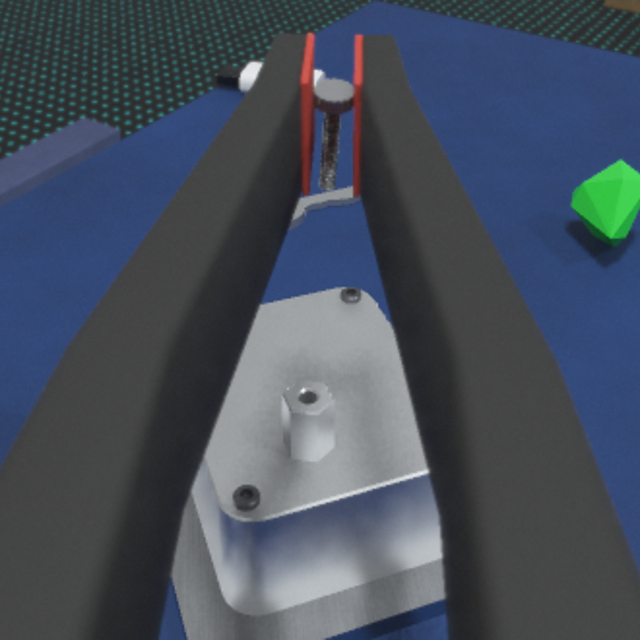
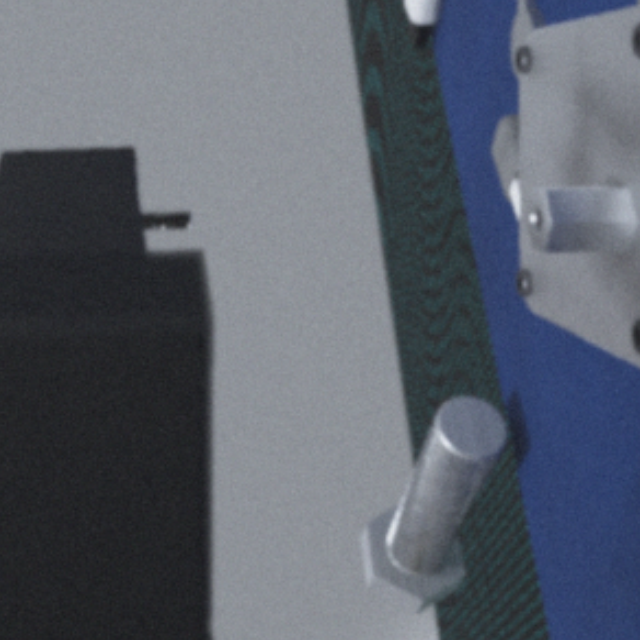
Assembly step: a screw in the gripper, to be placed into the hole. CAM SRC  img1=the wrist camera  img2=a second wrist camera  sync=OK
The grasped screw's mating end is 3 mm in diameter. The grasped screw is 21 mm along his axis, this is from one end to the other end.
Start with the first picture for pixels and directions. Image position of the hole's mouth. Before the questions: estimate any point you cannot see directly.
[308, 396]

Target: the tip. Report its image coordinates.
[327, 186]

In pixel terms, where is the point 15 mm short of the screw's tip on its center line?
[332, 117]

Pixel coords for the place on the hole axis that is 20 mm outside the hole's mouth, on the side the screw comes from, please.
[307, 316]

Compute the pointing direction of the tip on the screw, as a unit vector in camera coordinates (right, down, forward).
[-0.06, 0.85, 0.52]

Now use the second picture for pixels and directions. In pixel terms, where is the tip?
[191, 220]

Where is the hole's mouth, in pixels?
[536, 219]

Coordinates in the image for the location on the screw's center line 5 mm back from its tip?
[158, 221]

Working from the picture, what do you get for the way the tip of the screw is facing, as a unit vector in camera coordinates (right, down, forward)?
[1.00, -0.02, 0.07]

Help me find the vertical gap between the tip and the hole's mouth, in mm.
53.8 mm

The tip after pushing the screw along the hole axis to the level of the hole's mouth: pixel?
[553, 214]

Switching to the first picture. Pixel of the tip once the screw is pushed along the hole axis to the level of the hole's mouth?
[327, 419]

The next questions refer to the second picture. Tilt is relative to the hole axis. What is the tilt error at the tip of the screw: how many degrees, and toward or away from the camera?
9° away from the camera

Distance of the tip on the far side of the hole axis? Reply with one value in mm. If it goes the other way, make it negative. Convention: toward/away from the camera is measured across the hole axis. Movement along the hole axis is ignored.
-7.7

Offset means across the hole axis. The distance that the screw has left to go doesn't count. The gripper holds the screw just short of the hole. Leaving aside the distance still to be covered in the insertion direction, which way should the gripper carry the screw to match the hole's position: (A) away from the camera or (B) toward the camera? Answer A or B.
A
